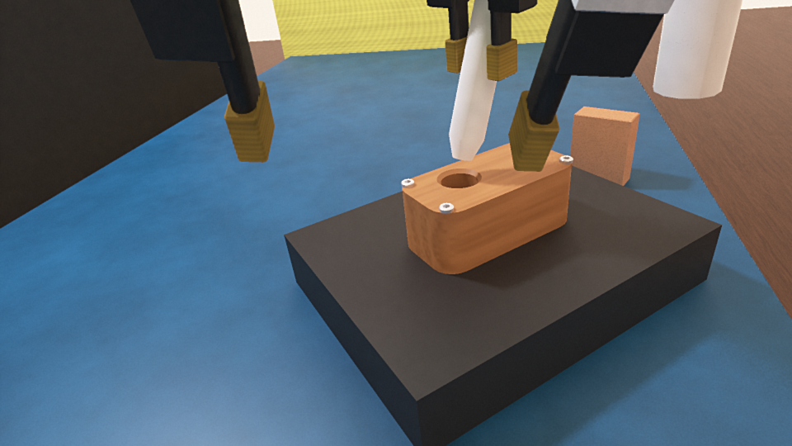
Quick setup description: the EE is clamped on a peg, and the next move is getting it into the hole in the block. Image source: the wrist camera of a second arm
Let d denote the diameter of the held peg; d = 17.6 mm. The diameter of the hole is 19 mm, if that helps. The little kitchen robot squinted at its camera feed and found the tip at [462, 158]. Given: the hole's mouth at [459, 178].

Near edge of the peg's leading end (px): [462, 160]
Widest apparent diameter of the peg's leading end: 20 px
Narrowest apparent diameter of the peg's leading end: 4 px
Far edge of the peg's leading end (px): [461, 156]
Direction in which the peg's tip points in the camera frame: [-0.15, 0.93, 0.33]
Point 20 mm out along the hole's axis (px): [457, 141]
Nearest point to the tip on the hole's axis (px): [458, 160]
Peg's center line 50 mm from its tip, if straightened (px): [458, 56]
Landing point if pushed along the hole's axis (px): [462, 176]

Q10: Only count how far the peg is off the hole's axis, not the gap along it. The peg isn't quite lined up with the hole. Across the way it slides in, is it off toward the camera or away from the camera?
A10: away

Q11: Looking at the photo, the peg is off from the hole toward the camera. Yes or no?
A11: No

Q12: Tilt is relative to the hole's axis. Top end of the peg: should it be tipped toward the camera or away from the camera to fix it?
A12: toward

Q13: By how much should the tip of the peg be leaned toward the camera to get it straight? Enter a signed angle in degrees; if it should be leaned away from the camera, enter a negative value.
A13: -12.9°

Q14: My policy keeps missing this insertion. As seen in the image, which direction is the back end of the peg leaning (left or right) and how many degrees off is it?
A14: Right, 13.2 degrees
